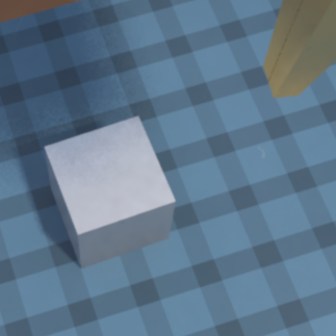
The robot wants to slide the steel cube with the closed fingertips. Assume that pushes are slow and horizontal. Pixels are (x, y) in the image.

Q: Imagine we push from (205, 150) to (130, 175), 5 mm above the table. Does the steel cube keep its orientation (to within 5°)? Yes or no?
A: No
